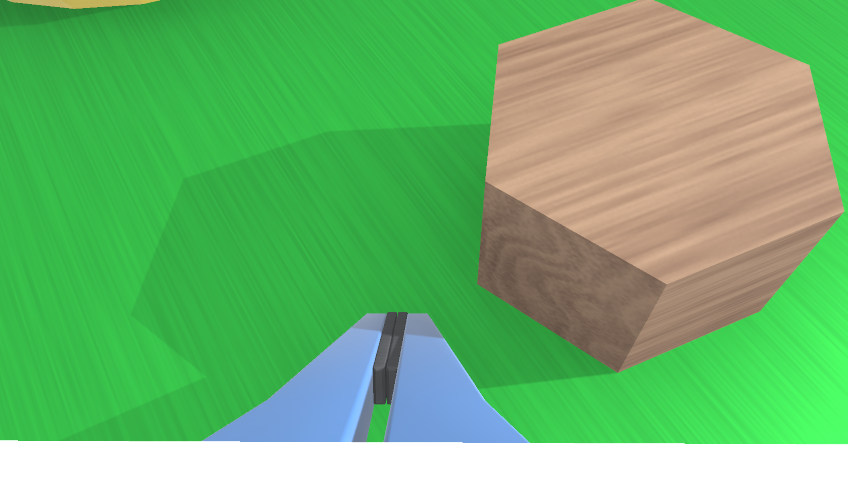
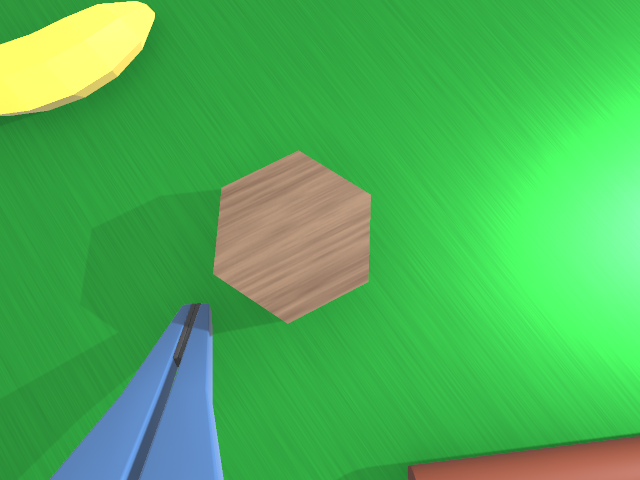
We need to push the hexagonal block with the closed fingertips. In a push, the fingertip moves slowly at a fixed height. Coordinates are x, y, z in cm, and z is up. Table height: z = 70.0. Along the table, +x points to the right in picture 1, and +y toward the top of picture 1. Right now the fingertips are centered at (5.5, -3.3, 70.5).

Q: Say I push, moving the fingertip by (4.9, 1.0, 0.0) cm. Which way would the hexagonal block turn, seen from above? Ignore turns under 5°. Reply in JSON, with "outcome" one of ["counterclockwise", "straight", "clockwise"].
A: {"outcome": "counterclockwise"}

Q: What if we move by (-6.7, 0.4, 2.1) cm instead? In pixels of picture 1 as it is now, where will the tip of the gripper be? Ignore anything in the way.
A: (47, 264)

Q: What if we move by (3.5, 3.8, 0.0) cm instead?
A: (545, 182)
